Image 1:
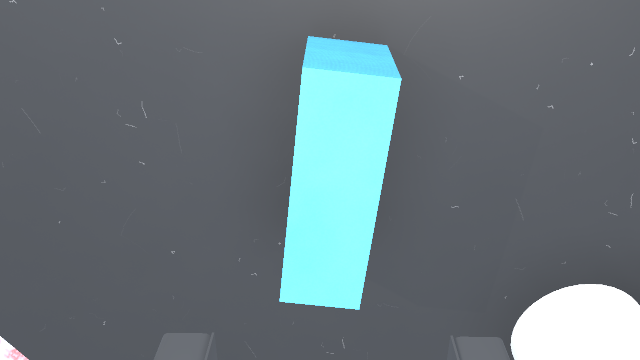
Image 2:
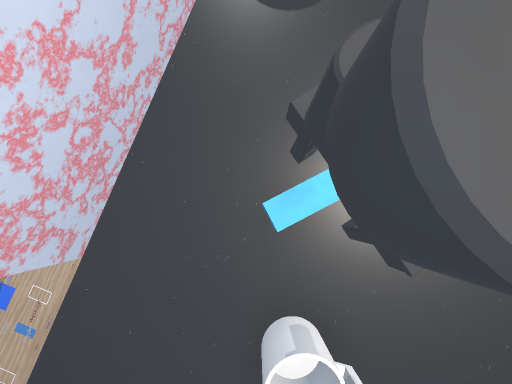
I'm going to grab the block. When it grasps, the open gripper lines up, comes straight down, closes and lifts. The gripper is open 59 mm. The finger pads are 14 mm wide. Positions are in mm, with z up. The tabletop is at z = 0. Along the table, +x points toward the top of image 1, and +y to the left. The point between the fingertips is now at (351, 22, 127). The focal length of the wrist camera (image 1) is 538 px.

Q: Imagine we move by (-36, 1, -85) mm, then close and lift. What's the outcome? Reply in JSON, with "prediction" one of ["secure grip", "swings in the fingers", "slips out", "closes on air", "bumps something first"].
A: {"prediction": "secure grip"}

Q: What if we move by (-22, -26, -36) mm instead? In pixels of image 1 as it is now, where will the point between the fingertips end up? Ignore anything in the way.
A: (408, 325)

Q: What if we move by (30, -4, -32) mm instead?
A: (348, 192)

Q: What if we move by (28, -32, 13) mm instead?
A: (483, 299)

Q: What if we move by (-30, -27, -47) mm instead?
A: (405, 322)

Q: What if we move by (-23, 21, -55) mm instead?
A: (273, 290)

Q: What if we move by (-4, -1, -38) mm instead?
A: (334, 277)
